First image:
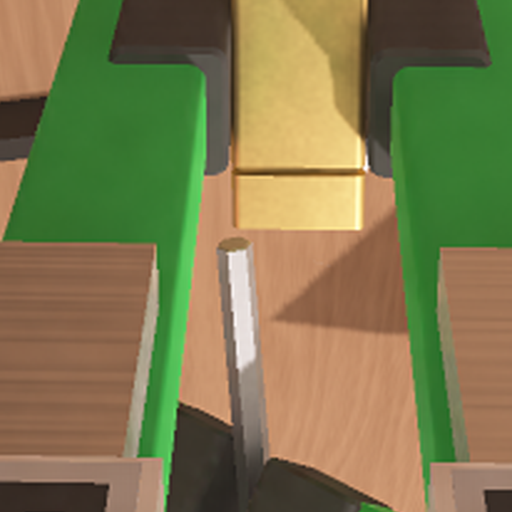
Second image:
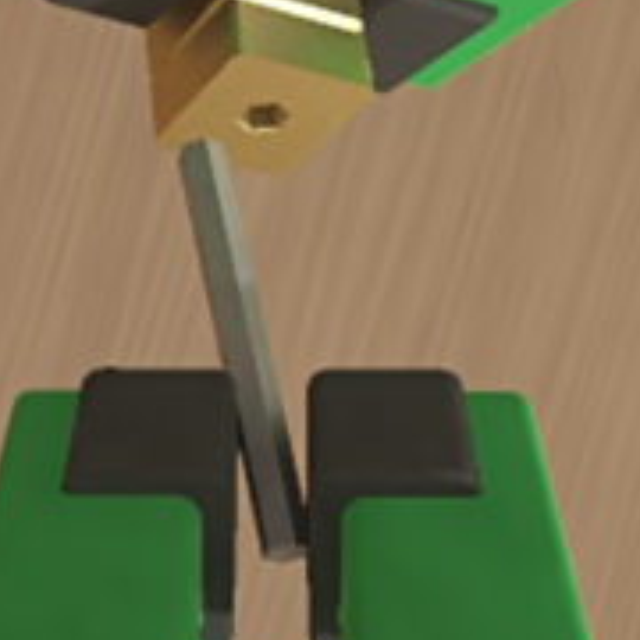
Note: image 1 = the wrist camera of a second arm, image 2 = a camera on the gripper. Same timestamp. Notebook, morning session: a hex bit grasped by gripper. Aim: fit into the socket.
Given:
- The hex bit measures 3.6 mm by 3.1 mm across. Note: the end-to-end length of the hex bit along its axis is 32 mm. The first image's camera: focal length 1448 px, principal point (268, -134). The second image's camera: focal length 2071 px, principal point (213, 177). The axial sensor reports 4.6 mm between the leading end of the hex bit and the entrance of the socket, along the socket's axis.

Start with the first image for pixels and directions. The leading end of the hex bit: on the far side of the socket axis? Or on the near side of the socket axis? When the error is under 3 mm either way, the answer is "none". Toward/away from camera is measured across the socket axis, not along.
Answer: none
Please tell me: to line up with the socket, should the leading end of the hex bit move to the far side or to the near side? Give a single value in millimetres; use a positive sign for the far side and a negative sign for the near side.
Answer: 0.0
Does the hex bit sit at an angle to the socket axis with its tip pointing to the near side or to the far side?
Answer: far side
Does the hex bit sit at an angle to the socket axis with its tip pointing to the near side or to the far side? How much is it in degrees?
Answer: 2 deg to the far side
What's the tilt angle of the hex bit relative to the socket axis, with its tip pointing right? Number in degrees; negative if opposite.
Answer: -5
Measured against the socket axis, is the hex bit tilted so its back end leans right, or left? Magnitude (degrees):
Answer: 5 deg right
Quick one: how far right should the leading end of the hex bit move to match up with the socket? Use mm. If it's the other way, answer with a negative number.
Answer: 6.2
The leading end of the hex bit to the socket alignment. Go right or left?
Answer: right
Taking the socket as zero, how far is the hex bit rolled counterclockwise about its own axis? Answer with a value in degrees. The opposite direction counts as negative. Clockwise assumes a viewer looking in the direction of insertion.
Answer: 17
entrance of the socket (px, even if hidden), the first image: (298, 199)
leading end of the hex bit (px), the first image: (234, 243)
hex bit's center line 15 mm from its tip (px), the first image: (246, 384)
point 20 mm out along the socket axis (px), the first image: (296, 385)
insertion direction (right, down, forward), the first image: [0.00, -0.98, -0.20]
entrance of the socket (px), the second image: (264, 118)
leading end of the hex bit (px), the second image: (199, 149)
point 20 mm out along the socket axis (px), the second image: (295, 352)
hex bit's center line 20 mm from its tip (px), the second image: (253, 393)
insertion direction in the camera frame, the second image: [-0.10, -0.84, 0.54]
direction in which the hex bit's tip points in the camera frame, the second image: [-0.18, -0.83, 0.52]
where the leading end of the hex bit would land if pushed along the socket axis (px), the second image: (194, 98)
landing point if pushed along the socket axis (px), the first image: (233, 199)
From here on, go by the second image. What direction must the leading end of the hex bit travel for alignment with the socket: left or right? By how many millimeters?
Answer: 5.0 mm right
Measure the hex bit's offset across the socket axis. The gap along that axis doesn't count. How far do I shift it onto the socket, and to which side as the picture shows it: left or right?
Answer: 5.0 mm to the right
